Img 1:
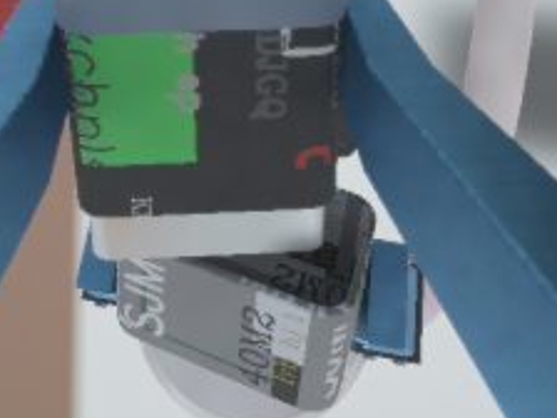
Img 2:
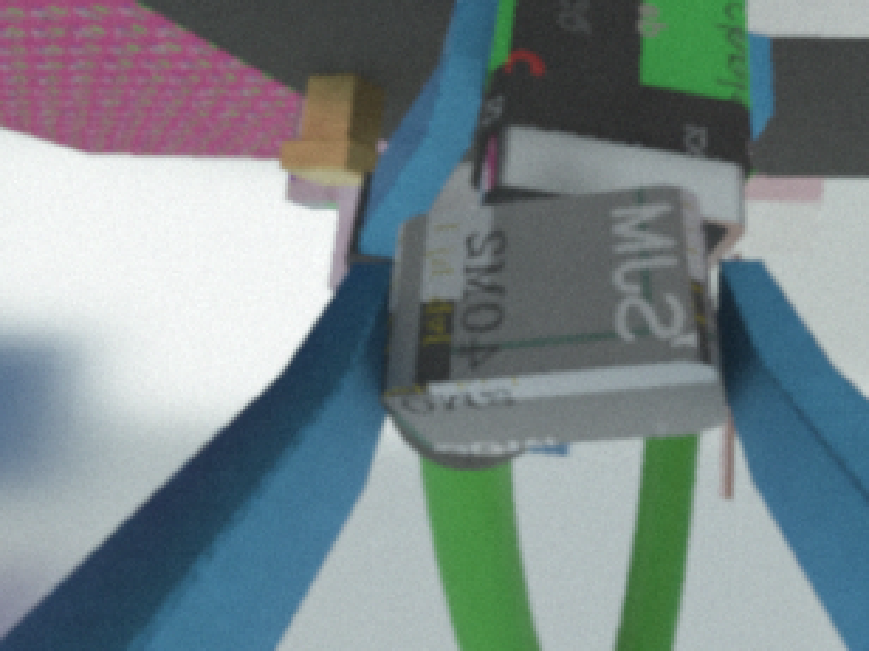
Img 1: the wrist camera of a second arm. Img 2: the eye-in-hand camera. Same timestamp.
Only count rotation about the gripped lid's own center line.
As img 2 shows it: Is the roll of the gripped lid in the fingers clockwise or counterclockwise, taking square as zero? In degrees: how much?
counterclockwise, 12 degrees
